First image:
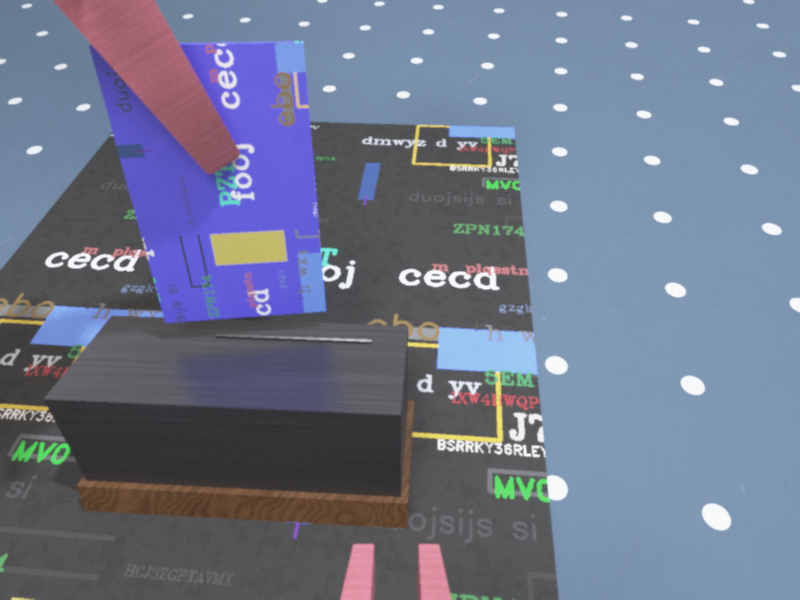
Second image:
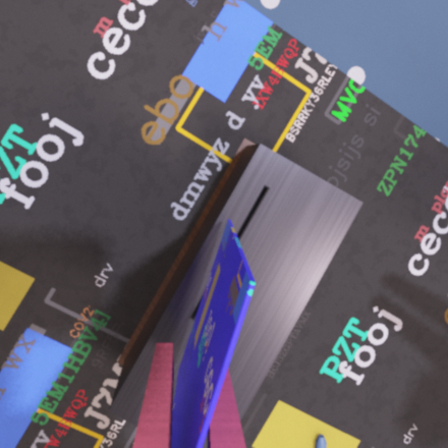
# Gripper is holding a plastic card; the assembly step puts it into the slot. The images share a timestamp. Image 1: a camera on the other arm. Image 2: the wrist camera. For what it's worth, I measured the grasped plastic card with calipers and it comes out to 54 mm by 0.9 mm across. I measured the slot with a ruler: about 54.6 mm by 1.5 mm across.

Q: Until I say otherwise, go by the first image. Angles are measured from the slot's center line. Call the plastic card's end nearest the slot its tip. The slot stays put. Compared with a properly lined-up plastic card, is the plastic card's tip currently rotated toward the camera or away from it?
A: The tip is rotated 3° toward the camera.

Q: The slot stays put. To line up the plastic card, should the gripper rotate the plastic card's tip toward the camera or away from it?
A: Rotate the tip 3° away from the camera.

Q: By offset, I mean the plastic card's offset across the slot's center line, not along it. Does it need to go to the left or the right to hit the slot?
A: right

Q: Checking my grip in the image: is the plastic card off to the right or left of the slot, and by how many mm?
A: Left, 13.8 mm

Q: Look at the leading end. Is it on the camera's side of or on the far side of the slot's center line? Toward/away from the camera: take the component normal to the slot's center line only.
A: far side

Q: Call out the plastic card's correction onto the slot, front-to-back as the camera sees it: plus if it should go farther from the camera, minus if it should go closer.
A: -7.1 mm

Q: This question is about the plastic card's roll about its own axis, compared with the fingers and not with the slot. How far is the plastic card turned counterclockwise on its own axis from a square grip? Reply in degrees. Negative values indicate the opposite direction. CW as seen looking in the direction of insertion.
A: -18

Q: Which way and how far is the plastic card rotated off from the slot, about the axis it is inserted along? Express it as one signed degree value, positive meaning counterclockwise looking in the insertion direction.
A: +11°

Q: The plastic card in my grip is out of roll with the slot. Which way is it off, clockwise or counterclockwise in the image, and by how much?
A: Counterclockwise, by 11°.

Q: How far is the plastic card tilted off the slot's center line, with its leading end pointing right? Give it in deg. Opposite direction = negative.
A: -1

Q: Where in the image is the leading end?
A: [247, 316]

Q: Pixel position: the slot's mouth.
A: [292, 339]

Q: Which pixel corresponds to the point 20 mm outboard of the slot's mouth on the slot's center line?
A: [285, 291]

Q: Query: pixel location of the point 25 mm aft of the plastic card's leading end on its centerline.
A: [235, 251]

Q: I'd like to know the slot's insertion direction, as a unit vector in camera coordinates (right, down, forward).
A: [0.00, 0.81, 0.58]

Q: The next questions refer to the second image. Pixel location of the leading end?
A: [204, 294]

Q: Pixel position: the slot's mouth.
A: [229, 252]

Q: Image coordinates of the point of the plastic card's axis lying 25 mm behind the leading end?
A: [203, 318]

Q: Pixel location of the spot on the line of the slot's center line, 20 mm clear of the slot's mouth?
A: [234, 266]

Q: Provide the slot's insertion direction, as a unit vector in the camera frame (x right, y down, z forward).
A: [-0.01, 0.02, 1.00]

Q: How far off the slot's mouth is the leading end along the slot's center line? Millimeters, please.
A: 7.8 mm

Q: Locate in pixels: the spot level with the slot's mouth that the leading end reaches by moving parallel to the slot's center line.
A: [203, 287]

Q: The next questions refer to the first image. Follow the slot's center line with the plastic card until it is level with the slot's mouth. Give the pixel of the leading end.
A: [250, 334]
